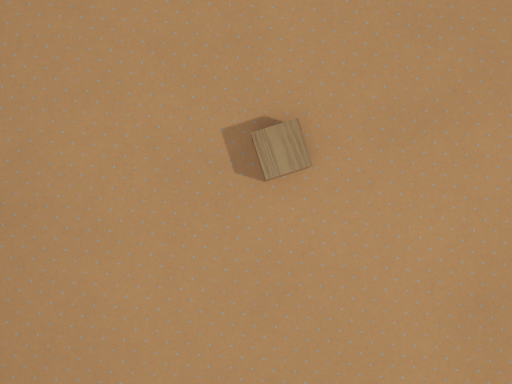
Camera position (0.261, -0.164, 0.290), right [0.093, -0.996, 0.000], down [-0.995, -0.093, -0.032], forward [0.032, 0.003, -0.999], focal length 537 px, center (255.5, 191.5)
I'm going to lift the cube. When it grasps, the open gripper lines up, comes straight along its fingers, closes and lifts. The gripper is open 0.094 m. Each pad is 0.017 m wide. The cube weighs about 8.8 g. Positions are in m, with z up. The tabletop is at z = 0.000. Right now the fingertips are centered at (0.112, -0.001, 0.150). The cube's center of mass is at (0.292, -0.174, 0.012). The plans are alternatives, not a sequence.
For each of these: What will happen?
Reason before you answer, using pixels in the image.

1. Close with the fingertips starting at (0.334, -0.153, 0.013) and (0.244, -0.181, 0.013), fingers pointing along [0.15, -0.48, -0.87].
Open fingertips: (247, 67) and (286, 245)
Their height above the table: 0.013 m
Way in: clear.
The fingers overlap it by 0.013 m from their tips.
Width at the pads: 0.024 m
Once gripped, the pads press on it head-on.
Weight: about 8.8 g
Center of mass: (280, 151)
The pads can hold that.
Answer: It's held firmly, and lifts cleanly.

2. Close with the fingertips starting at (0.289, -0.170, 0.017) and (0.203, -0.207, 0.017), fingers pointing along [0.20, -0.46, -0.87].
Open fingertips: (272, 154) and (331, 331)
Their height above the table: 0.017 m
Way in: a finger hits the cube at (259, 157).
Answer: A finger hits the cube on the way in.

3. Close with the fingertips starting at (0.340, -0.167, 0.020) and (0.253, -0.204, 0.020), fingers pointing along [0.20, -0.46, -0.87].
Open fingertips: (276, 54) and (334, 231)
Their height above the table: 0.020 m
Way in: clear.
The fingers overlap it by 0.010 m from their tips.
Width at the pads: 0.024 m
Once gripped, the pads press on it head-on.
Weight: about 8.8 g
Center of mass: (280, 151)
The pads can hold that.
Answer: It's held firmly, and lifts cleanly.

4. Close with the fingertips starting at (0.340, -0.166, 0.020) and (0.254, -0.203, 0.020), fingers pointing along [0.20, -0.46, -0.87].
Open fingertips: (274, 53) and (331, 230)
Their height above the table: 0.020 m
Way in: clear.
The fingers overlap it by 0.010 m from their tips.
Width at the pads: 0.024 m
Once gripped, the pads press on it head-on.
Weight: about 8.8 g
Center of mass: (280, 151)
The pads can hold that.
Answer: It's held firmly, and lifts cleanly.

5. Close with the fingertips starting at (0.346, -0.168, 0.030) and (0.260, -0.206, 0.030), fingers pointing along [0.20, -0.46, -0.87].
Open fingertips: (281, 37) and (342, 219)
Their height above the table: 0.030 m
Way in: clear.
Between the pads: nothing. They close 0.001 m short of it.
Answer: The fingers miss it, and close on air.

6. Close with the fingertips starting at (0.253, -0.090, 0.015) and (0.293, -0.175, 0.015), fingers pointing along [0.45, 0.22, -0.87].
Open fingertips: (111, 212) and (283, 148)
Their height above the table: 0.015 m
Way in: a finger hits the cube at (303, 167).
Answer: A finger hits the cube on the way in.
